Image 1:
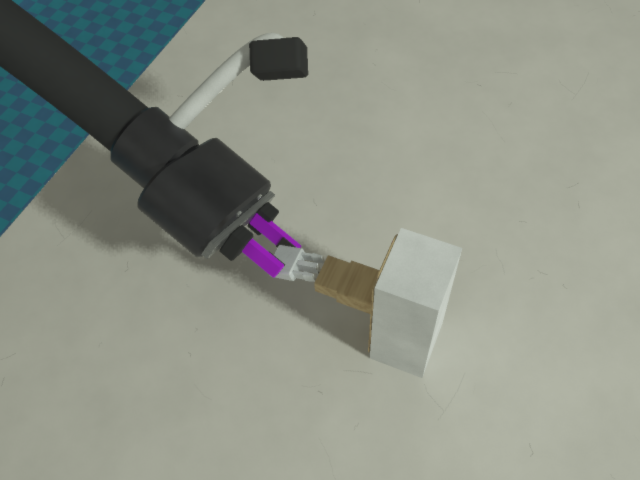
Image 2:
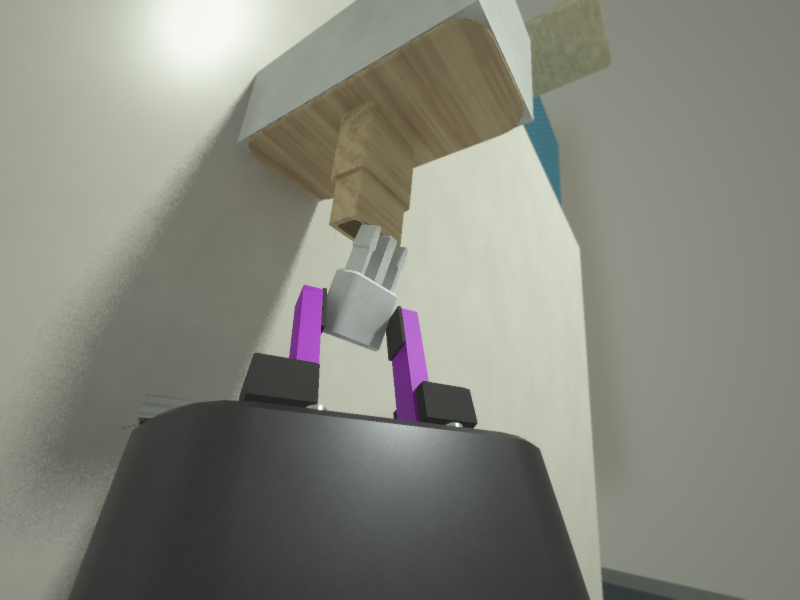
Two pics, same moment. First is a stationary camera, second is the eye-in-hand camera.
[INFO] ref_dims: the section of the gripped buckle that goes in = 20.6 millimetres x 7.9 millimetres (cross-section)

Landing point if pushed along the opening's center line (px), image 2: [386, 234]

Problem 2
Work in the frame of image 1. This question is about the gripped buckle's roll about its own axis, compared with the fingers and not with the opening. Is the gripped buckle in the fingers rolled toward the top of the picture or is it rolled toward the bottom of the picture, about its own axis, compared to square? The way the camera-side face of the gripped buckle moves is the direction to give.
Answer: Down

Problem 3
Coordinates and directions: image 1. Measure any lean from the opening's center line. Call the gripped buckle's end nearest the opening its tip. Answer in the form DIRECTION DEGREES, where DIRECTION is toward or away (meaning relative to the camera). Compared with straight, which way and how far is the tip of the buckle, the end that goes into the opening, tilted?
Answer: toward 16

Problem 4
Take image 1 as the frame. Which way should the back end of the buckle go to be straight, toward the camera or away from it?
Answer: Toward the camera, by 16°.

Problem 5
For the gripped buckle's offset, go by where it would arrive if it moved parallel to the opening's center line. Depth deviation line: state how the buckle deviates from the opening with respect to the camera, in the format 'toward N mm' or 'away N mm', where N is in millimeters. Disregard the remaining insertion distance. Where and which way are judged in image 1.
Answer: toward 8 mm
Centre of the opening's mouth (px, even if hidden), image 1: [321, 273]
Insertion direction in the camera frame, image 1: [0.92, 0.32, -0.24]
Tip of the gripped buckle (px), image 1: [318, 268]
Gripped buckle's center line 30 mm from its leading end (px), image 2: [356, 318]
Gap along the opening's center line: 1 mm
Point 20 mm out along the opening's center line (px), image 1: [296, 264]

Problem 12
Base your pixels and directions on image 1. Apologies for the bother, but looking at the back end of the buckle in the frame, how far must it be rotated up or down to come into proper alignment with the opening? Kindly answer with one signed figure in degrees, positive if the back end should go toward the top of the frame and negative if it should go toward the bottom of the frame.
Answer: +8°

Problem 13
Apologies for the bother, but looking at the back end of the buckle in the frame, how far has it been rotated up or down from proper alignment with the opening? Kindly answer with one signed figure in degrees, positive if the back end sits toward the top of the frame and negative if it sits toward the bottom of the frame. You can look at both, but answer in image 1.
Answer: -8°
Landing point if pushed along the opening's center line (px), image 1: [320, 269]
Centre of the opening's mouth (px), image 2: [366, 237]
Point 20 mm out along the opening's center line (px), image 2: [359, 288]
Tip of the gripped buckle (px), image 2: [385, 237]
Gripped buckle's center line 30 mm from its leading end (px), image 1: [283, 262]
